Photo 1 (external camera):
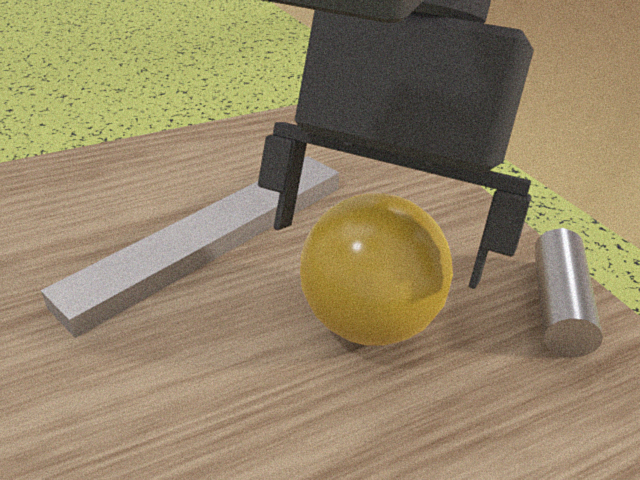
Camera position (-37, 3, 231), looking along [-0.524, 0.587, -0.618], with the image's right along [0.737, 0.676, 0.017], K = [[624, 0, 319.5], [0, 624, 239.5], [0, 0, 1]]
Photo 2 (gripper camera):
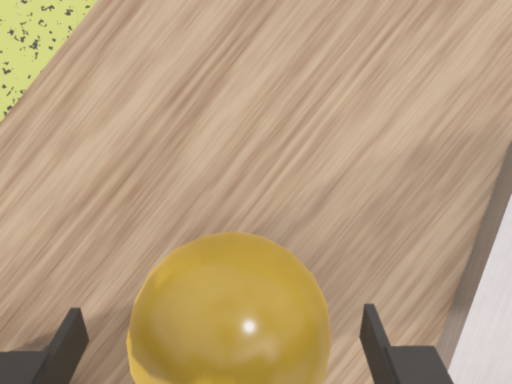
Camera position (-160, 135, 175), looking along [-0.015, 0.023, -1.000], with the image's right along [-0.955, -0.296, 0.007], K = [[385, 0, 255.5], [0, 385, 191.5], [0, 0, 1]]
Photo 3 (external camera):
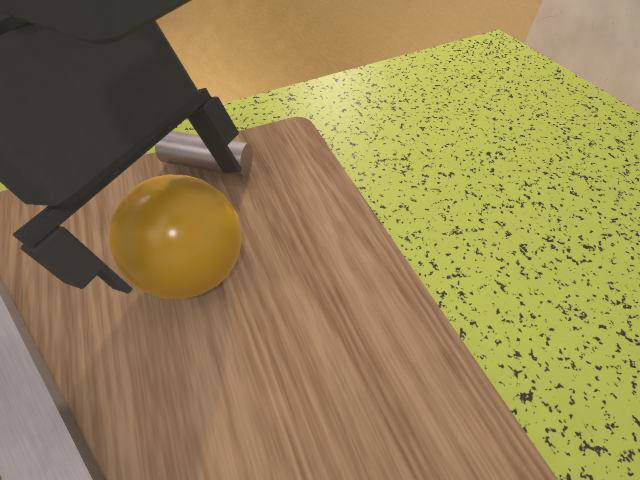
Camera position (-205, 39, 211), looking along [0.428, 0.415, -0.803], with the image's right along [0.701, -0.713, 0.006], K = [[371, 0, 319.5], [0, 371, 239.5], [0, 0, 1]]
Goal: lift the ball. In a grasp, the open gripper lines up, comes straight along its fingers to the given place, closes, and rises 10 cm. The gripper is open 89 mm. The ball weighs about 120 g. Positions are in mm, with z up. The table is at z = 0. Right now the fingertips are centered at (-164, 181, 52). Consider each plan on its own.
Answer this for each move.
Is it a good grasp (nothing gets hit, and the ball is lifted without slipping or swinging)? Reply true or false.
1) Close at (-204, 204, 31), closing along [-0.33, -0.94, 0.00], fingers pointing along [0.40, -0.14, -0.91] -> false
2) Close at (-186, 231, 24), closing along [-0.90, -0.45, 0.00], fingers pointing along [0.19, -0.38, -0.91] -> false
